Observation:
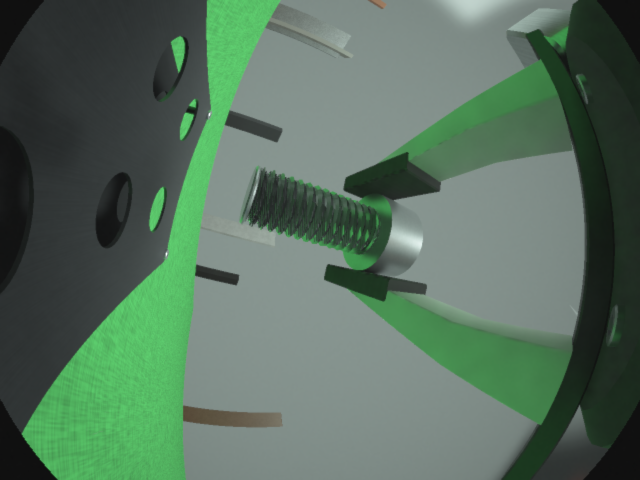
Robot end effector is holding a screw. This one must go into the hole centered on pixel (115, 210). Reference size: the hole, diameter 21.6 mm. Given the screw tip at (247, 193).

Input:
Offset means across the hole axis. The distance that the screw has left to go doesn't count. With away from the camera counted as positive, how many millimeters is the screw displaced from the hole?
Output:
9.3 mm

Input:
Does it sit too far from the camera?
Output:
Yes.

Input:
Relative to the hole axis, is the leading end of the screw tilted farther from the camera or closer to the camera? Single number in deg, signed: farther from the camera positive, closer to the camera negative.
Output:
0

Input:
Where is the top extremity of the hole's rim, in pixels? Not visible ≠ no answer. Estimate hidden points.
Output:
(125, 172)

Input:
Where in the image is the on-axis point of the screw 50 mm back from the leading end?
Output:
(372, 233)

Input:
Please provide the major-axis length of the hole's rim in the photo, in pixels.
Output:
78 px

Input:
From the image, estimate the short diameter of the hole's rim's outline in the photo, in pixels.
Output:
32 px

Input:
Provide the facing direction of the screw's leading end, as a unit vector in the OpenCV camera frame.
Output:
[-0.88, -0.25, -0.41]

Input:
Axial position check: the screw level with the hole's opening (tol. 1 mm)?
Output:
no

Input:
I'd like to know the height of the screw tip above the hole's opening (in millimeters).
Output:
37.4 mm

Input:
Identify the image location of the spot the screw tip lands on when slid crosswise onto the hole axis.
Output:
(235, 244)
